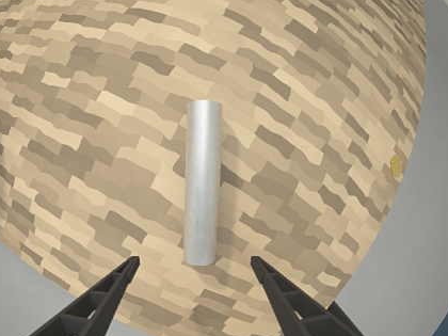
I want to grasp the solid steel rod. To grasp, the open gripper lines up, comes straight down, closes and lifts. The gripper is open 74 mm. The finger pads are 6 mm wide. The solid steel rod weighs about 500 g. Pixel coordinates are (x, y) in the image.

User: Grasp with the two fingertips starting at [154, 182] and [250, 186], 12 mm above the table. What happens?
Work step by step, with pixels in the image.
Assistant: Way in: clear.
The fingers overlap it by 14 mm from their tips.
Width at the pads: 25 mm
Once gripped, the pads press on it head-on.
Weight: about 500 g
Center of mass: [202, 184], 0 mm horizontally from the middle of where it's gripped
The pads can hold that.
Answer: It's held firmly, and lifts cleanly.
